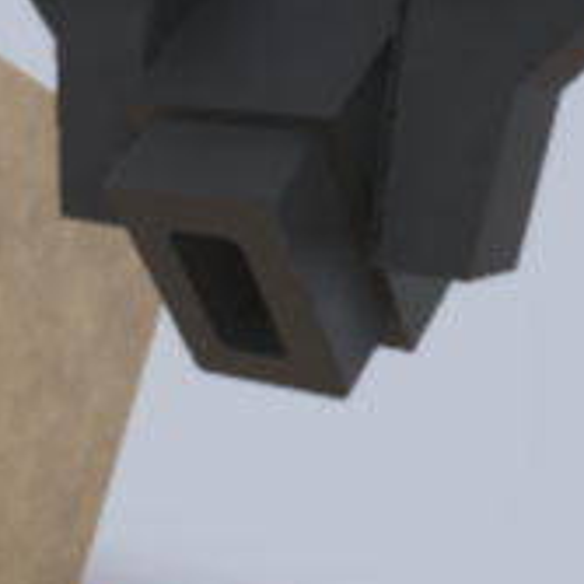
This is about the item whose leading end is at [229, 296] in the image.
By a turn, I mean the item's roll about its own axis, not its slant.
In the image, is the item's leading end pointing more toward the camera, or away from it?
toward

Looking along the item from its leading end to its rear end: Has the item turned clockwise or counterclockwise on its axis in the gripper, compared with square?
counterclockwise

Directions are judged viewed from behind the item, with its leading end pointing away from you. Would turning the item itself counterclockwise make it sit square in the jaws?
yes
